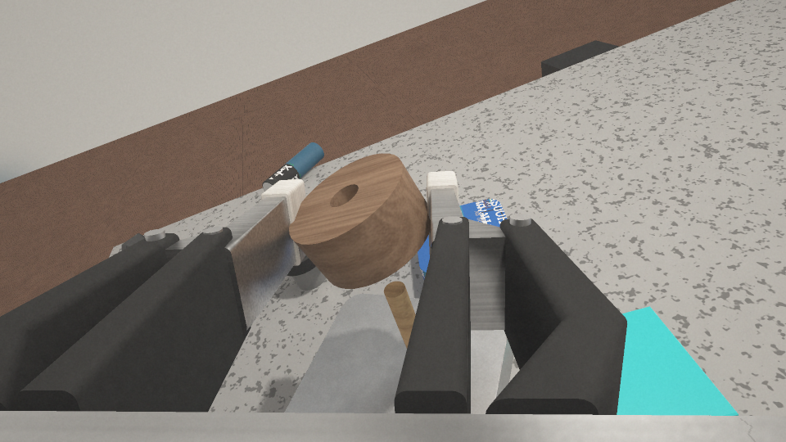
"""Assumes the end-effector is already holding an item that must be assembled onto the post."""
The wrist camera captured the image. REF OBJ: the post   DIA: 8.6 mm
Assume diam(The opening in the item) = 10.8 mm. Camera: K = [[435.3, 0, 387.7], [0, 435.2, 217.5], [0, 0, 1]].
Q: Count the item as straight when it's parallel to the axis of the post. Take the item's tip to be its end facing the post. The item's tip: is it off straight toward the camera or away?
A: Toward, by 4°.

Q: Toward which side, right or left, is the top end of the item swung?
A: left

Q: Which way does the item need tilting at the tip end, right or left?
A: Left

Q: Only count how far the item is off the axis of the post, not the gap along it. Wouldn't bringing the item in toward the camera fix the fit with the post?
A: No

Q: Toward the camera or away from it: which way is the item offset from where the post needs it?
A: Toward
